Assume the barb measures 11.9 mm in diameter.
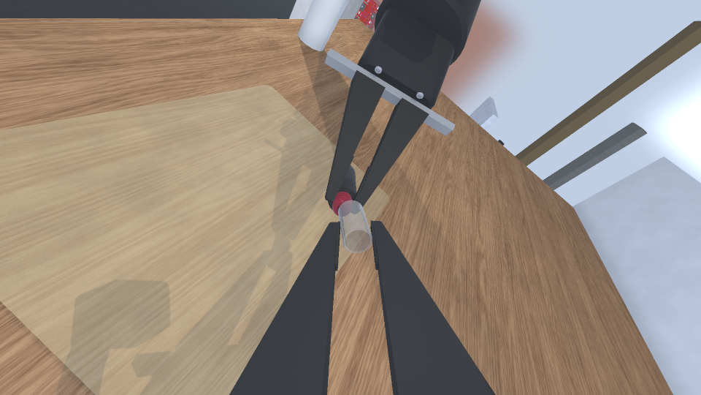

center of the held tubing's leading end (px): [350, 211]
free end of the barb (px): [342, 209]
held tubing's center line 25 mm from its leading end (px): [356, 235]
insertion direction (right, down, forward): [-0.01, -0.33, 0.94]
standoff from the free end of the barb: 2.3 mm
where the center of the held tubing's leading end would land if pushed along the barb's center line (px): [350, 209]
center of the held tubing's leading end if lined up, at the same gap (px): [341, 210]

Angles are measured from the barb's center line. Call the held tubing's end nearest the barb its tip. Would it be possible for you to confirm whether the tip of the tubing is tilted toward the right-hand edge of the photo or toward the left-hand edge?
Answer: It is tilted toward the left-hand edge.

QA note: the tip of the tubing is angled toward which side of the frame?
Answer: Left

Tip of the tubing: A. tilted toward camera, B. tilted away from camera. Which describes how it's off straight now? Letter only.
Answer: A
